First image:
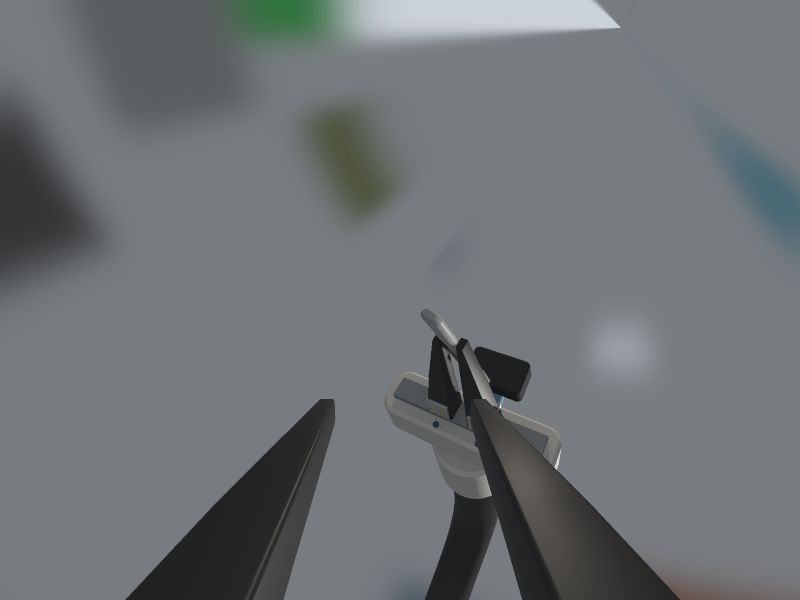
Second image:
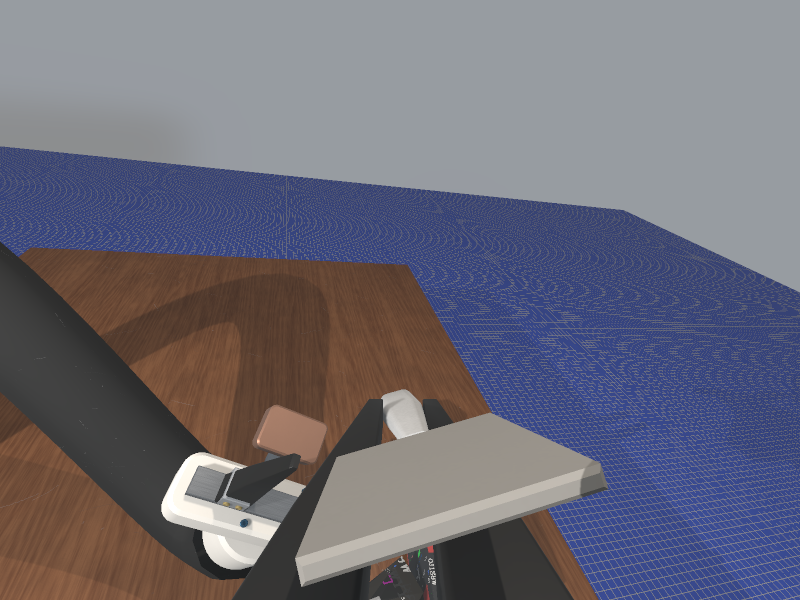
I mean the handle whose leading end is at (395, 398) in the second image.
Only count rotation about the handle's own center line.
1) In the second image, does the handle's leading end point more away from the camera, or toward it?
Away

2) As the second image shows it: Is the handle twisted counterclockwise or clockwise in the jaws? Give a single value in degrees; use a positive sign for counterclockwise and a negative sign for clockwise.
15

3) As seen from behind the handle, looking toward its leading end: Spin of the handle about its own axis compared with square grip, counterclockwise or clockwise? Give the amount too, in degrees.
Counterclockwise, 15 degrees

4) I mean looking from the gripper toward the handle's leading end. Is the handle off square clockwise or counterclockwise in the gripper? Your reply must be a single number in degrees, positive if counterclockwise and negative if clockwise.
15

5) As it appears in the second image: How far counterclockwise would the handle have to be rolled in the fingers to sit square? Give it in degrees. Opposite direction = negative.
-15
